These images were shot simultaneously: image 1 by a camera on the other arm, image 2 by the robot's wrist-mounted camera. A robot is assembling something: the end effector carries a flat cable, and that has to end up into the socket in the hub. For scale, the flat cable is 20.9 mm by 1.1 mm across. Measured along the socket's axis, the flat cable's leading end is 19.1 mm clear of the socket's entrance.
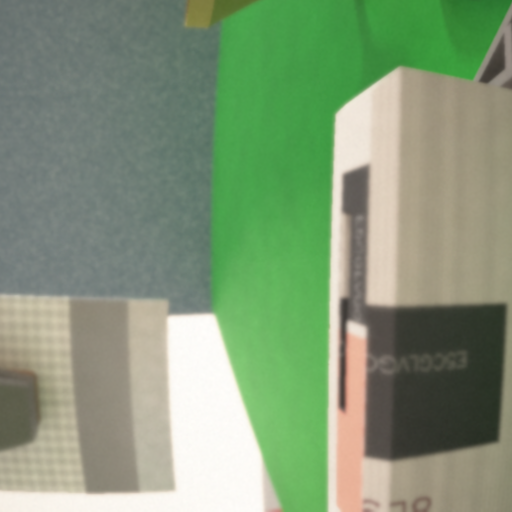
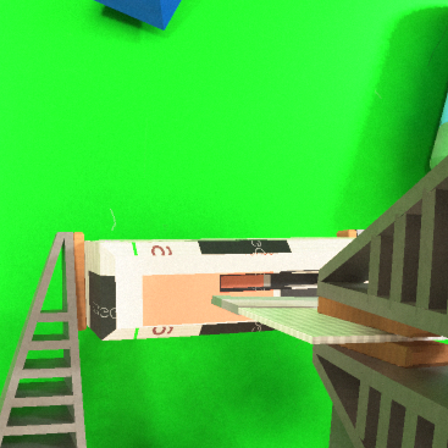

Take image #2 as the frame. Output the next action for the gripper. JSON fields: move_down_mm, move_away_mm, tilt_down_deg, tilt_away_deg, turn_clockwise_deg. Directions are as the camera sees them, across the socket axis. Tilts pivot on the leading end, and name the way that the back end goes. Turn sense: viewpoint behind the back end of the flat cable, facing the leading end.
{"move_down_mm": -3.0, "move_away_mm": 8.4, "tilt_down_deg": -2, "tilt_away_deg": 0, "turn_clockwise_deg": -4}
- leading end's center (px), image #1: (170,400)
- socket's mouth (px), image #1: (343,313)
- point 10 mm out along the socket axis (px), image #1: (254,314)
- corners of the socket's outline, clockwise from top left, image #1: (342,214), (349,213), (345,412), (338,406)
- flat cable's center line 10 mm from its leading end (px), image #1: (74,401)
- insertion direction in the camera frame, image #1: [0.92, 0.03, 0.40]
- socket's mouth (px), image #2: (282,281)
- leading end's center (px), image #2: (283,300)
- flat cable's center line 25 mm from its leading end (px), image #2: (384,331)
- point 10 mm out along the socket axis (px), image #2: (309,285)
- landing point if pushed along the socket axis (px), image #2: (234,289)
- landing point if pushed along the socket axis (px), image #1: (345,392)
